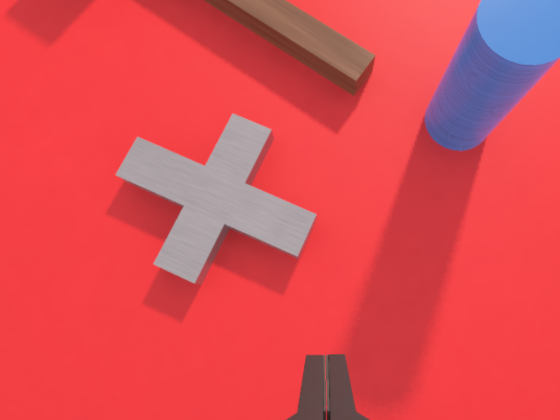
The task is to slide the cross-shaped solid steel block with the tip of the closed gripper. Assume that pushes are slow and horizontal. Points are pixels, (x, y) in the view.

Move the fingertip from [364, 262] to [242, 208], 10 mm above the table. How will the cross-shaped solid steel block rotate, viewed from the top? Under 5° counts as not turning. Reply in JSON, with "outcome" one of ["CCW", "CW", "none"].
{"outcome": "none"}

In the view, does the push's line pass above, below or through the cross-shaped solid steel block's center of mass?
Through it

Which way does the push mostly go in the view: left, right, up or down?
left
